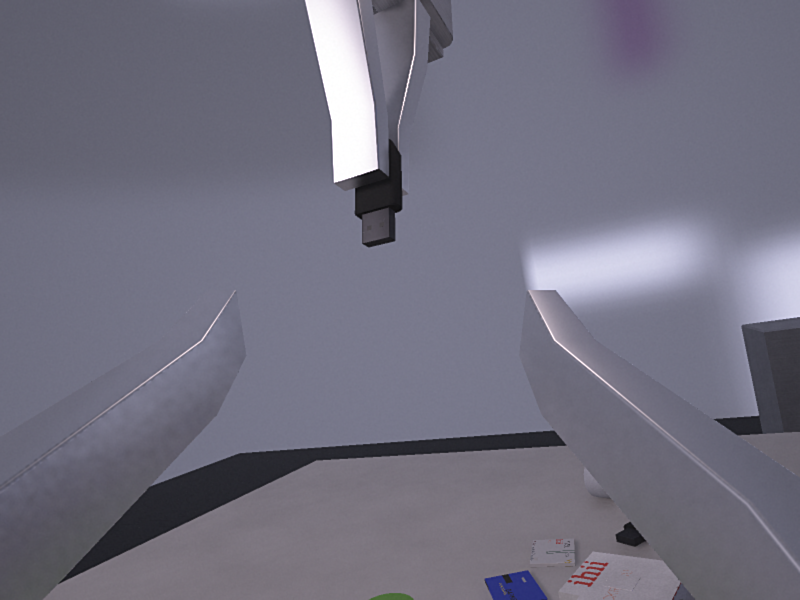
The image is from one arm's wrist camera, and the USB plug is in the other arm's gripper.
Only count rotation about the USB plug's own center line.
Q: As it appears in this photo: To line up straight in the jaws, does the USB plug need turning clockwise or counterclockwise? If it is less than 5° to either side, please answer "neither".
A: neither
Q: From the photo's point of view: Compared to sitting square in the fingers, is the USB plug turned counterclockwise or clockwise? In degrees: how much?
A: 0°
